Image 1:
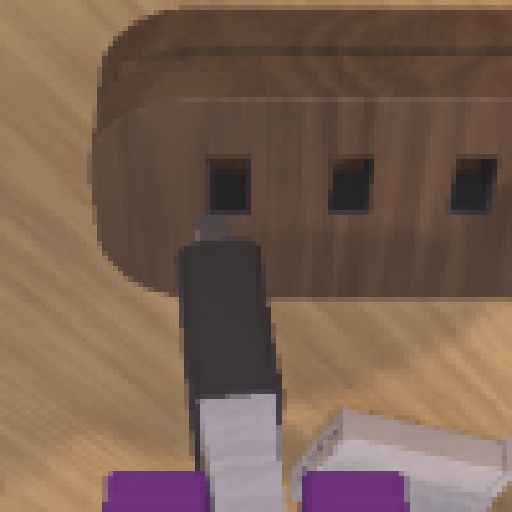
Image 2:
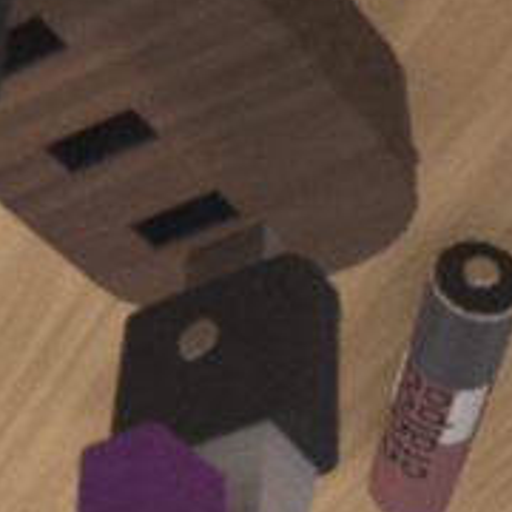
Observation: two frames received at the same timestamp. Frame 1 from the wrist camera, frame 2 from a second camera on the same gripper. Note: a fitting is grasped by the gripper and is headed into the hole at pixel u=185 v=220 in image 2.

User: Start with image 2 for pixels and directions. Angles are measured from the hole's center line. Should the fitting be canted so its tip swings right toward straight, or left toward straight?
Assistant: Left
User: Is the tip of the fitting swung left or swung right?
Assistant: It's swung right.
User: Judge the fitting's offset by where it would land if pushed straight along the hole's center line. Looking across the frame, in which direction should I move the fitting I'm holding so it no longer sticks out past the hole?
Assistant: To the left.
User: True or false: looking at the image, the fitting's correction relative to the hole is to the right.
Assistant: False
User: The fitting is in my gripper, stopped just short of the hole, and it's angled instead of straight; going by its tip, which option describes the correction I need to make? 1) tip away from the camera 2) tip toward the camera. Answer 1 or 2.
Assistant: 2
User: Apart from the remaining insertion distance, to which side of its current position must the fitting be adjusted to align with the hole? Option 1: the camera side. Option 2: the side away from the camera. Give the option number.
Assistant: 2
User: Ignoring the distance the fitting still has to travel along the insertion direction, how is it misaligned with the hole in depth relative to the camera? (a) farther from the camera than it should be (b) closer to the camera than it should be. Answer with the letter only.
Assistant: b
